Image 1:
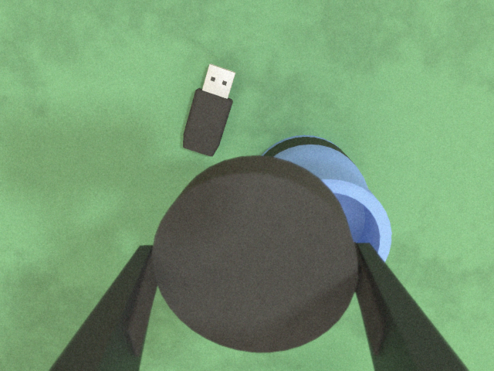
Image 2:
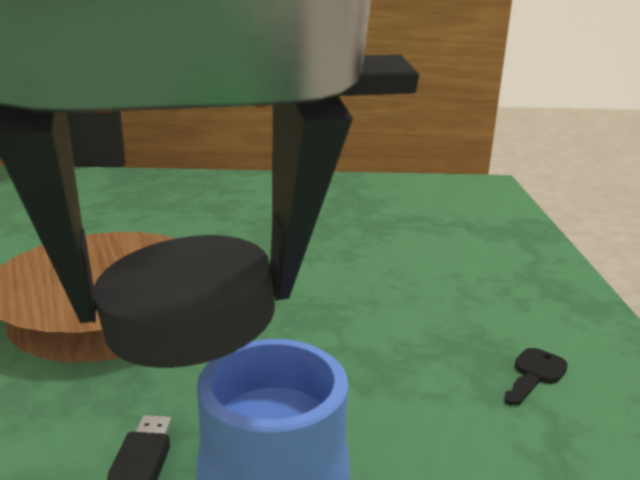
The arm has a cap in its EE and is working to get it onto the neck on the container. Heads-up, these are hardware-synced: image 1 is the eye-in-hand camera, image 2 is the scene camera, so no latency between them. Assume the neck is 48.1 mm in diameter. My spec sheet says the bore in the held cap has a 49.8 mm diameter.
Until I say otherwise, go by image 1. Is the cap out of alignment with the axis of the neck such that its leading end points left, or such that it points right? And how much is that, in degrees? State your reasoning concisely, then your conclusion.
Leading end at (257, 241)
10 mm back along its center line: (254, 259)
If it were straight, that would be at (258, 259)
The difference has a component of 4.0 px left
At about 3.69 px/mm, that's 4.0 / 3.69 = 1.1 mm
Its rear end leans asin(1.1 / 10) = 6° that way, so its leading end points right
=> 6 deg right
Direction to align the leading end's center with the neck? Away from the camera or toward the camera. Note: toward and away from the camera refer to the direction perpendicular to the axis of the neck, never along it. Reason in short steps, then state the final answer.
Image 1: leading end at (257, 241), neck at (323, 244)
Image 2: leading end at (191, 316), neck at (272, 378)
Let g be the gap along the axis, d the offset away from image 1's camera, and s the offset to the right in image 1
s ≈ -20.4 mm
In image 1 it looks -6.8 mm out along the axis: 0.51 g + 0.85 d + 0.13 s = -6.8
In image 2 it looks 19.7 mm out along the axis: 0.81 g - 0.54 d + 0.24 s = 19.7
Solving: g = 19.4 mm, d = -16.5 mm
=> away
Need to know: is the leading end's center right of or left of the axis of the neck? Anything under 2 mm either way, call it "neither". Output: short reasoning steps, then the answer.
Leading end at (257, 241), neck at (323, 244)
Gap along the axis ≈ 19.4 mm
Pushed straight on, it lands at (256, 214)
Its miss has a component of 59.0 px left
Scale that way ≈ 2.89 px/mm
Offset = 59.0 / 2.89 = 20.4 mm
=> left
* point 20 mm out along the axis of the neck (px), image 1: (335, 276)
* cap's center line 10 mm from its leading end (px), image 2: (185, 289)
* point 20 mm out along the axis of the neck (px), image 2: (272, 324)
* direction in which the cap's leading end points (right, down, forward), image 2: [0.08, 0.90, 0.44]
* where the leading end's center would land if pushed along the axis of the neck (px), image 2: (194, 367)
